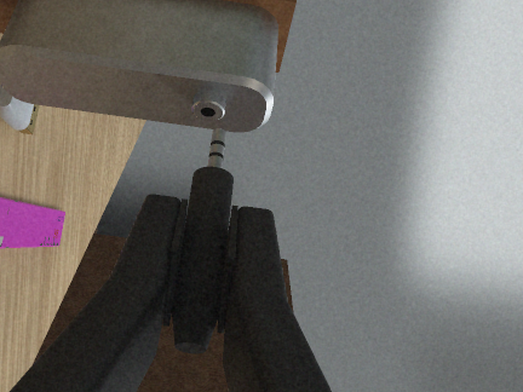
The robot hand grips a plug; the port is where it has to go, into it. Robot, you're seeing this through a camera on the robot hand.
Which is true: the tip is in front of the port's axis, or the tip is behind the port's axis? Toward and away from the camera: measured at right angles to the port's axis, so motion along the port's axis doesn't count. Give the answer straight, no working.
Behind

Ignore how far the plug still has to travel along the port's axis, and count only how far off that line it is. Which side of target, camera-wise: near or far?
Far.
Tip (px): [219, 130]
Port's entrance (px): [207, 112]
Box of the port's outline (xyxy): [200, 107, 215, 116]
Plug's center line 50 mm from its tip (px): [193, 328]
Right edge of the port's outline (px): [215, 113]
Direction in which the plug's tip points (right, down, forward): [0.09, -0.77, 0.63]
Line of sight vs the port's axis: 52 degrees
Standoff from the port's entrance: 4 mm
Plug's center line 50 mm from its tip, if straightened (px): [193, 328]
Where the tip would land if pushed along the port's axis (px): [221, 117]
